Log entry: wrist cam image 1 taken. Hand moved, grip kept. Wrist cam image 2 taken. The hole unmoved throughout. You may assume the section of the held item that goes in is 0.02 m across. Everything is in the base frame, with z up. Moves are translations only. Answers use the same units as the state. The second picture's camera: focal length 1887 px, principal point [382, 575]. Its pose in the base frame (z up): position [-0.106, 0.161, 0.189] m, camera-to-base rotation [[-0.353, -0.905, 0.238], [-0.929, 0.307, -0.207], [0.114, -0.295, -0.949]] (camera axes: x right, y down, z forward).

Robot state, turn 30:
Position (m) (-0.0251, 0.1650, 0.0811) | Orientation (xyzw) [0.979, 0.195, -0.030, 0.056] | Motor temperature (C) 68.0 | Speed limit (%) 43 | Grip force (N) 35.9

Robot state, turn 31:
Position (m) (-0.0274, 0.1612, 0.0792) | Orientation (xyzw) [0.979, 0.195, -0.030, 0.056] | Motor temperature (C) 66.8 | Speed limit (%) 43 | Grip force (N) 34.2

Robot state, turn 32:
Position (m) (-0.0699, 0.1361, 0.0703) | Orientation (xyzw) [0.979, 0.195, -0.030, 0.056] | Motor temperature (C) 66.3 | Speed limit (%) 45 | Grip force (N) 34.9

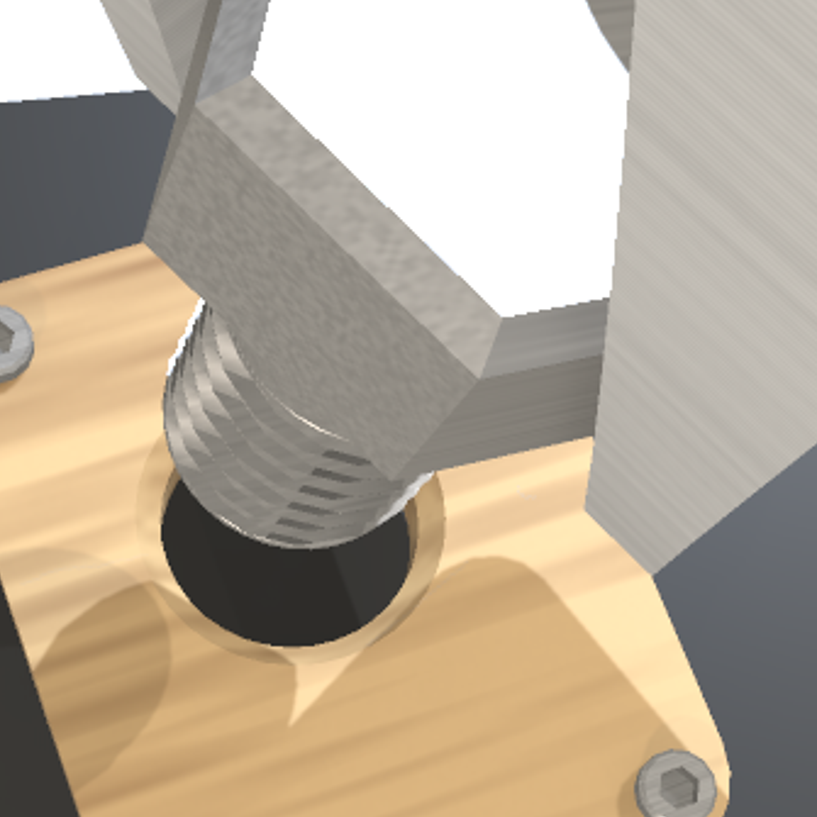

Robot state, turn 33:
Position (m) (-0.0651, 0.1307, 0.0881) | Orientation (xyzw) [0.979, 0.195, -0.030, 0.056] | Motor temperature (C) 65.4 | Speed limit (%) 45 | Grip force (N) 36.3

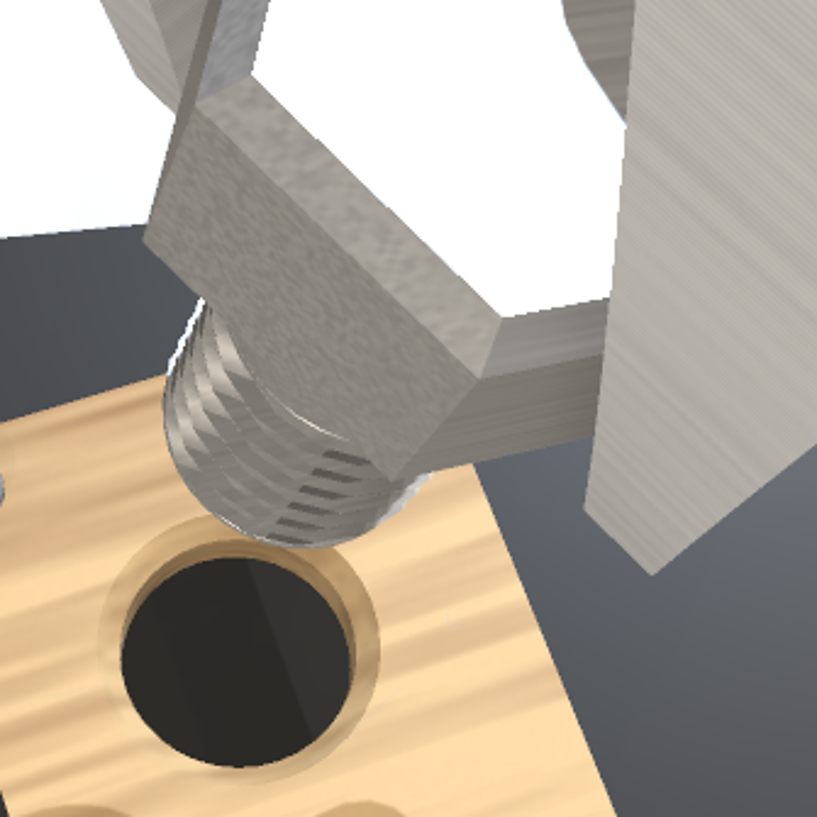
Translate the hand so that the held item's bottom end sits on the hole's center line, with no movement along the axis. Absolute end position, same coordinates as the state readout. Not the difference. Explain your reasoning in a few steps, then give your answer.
Now at (-0.0651, 0.1307, 0.0881)
Move by (-0.0057, 0.0044, 0.0000)
x: -0.0651 - 0.0057 = -0.0708
y: 0.1307 + 0.0044 = 0.1351
z: 0.0881 + 0.0000 = 0.0881
So: (-0.0708, 0.1351, 0.0881)
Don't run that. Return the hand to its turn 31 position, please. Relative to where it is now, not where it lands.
(0.0377, 0.0305, -0.0089)
